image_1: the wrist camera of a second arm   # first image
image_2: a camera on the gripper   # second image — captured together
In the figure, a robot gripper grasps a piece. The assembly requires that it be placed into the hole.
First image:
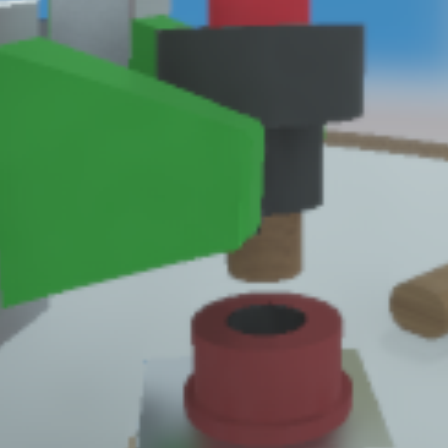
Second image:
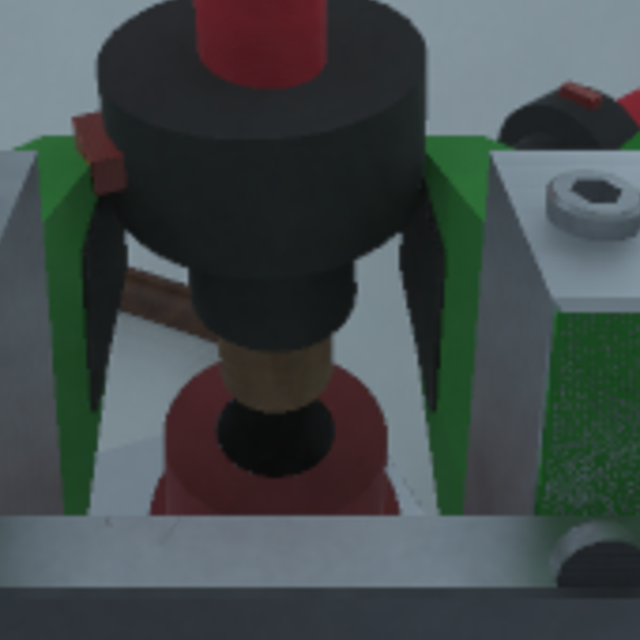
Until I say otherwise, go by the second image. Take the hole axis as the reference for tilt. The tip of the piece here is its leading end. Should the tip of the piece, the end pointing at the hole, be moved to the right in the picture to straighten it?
No
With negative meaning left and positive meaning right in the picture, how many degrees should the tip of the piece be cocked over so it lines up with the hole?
-2°
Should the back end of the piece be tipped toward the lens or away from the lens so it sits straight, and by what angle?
Away from the lens, 2°
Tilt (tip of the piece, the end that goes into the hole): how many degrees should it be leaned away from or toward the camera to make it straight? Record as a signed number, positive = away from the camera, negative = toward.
-2°
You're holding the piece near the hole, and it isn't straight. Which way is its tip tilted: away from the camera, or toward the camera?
away
